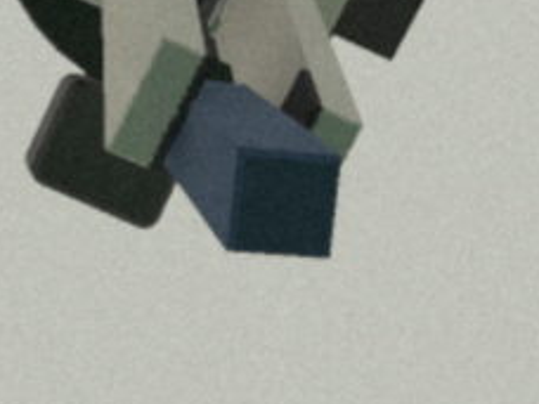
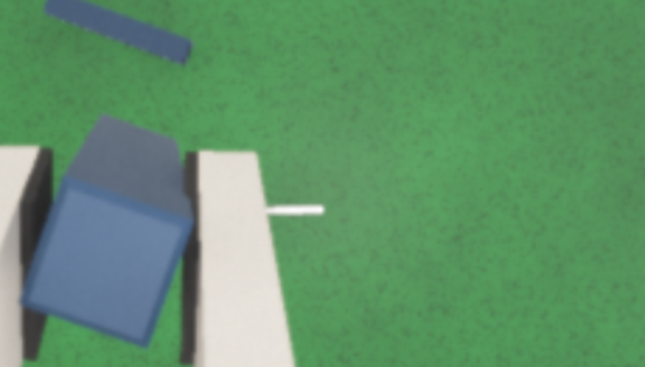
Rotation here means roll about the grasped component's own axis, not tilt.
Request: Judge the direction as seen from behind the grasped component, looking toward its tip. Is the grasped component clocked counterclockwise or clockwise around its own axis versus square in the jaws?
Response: Clockwise

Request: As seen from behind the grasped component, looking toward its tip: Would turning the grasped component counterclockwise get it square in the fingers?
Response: Yes

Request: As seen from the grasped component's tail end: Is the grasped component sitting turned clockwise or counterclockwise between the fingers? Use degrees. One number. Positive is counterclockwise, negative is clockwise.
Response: -18
